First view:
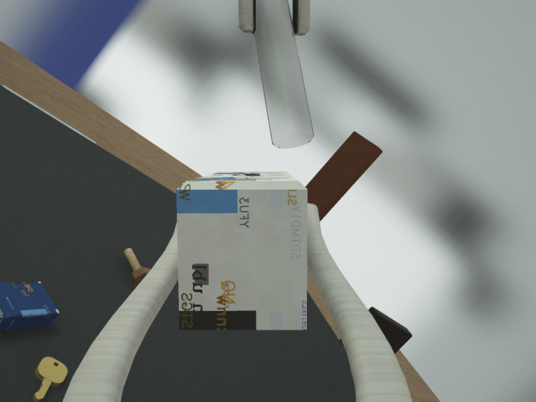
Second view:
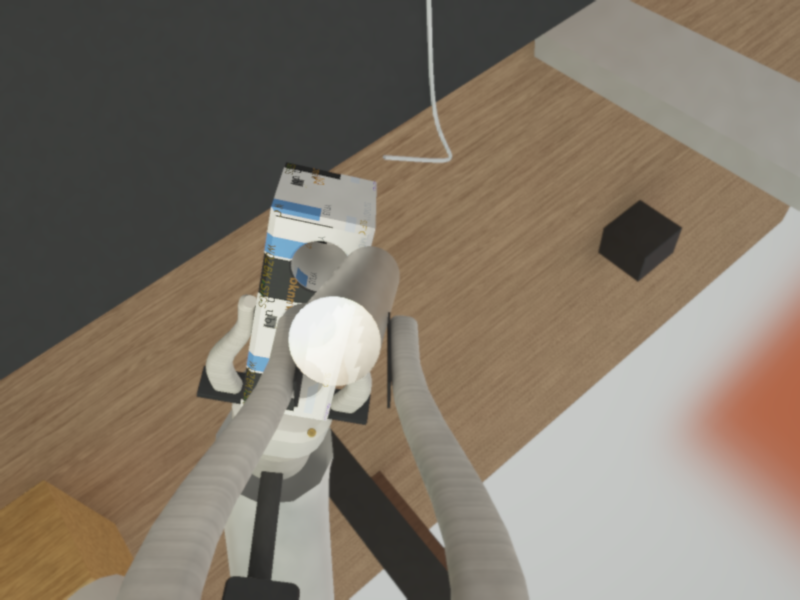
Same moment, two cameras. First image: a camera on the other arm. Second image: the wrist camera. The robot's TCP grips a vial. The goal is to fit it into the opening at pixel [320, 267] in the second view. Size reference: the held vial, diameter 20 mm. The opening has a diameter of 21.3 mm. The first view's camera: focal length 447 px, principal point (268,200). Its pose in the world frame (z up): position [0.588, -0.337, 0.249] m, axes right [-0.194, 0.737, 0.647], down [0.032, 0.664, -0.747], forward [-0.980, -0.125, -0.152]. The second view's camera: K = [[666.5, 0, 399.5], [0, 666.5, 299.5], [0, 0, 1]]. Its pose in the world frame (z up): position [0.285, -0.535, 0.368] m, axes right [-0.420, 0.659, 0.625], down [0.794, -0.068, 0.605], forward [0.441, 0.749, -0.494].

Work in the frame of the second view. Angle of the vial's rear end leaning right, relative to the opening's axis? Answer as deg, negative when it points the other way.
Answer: -7
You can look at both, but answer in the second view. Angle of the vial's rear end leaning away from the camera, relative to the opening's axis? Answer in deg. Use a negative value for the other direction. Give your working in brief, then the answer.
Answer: Leading end at (370,275)
50 mm back along its center line: (352,308)
If it were straight, that would be at (366,369)
The difference has a component of 51.9 px closer to the camera
At about 2.97 px/mm, that's 51.9 / 2.97 = 17.5 mm
Its rear end leans asin(17.5 / 50) = 20° that way, so its leading end points farther from the camera
Final answer: -20
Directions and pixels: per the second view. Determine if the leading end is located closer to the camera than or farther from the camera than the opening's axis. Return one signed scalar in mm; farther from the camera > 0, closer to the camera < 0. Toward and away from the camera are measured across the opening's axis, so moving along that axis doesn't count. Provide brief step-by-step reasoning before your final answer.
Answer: The second view: leading end at (370,275), opening at (320,267)
The first view: leading end at (293,141), opening at (257,172)
Let g be the gap along the axis, d the offset away from the second view's camera, and s the offset to the right in the second view
s ≈ 17.3 mm
In the second view it looks -0.3 mm out along the axis: 0.52 g + 0.85 d - 0.06 s = -0.3
In the first view it looks 14.5 mm out along the axis: 1.0 g - 0.03 d = 14.5
Solving: g = 14.3 mm, d = -7.9 mm
Final answer: -7.9
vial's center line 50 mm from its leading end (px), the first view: (276,47)
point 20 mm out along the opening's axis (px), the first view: (257,127)
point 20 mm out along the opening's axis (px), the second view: (315,298)
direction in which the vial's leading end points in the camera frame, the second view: [0.05, -0.21, 0.98]
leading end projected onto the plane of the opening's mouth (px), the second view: (371,254)
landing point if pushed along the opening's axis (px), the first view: (293,171)
